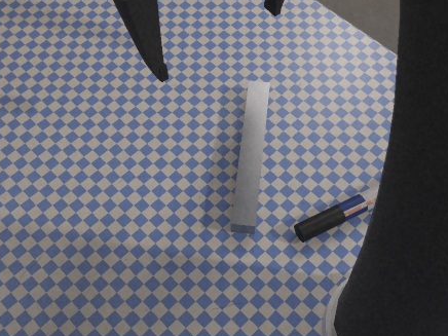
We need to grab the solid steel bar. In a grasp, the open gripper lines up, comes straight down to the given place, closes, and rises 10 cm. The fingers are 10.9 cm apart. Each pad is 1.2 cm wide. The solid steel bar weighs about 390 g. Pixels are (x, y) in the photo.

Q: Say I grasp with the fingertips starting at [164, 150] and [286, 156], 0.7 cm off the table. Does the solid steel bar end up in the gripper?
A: Yes
